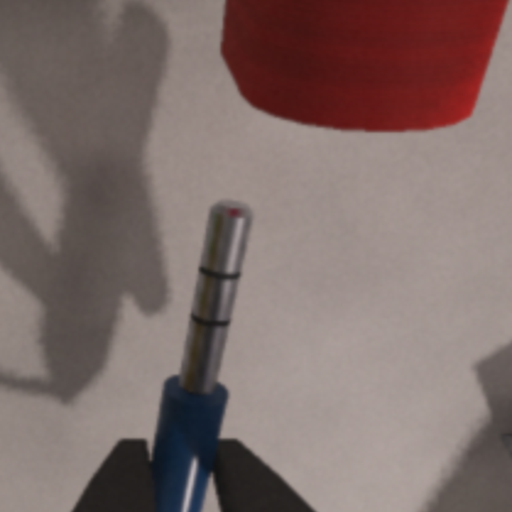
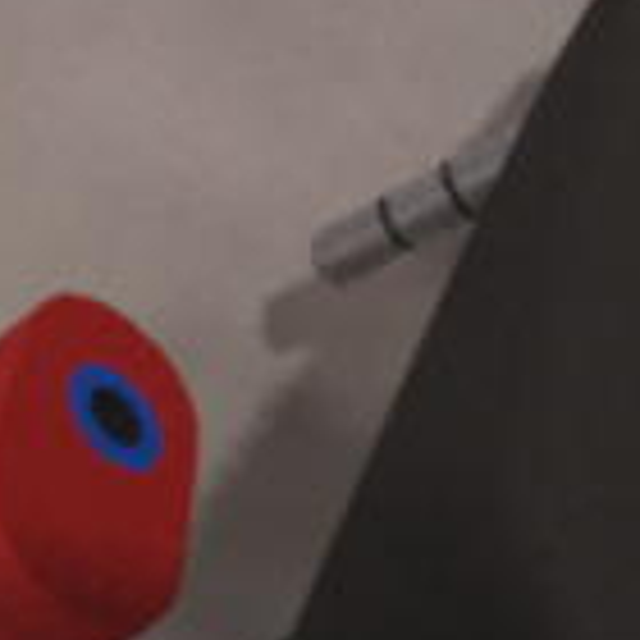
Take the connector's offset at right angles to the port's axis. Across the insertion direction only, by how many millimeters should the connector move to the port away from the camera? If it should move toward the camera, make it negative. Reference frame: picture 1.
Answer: -9.5 mm
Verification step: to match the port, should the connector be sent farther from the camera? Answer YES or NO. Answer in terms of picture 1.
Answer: NO
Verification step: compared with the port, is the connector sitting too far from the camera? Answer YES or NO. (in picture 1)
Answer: YES
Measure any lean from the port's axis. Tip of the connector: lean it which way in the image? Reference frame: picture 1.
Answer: Left
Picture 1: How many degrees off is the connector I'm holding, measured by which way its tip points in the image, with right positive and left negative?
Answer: 4.1°
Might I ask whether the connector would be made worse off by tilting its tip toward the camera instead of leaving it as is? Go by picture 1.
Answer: No
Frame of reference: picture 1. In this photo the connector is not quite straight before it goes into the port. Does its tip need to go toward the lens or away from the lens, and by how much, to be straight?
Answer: Toward the lens, 8.9°
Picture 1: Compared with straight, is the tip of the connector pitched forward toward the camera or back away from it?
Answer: The tip is pitched back away from the camera.
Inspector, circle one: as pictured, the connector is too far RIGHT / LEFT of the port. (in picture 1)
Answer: Left
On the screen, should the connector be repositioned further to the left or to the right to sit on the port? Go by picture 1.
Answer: It should be repositioned further to the right.
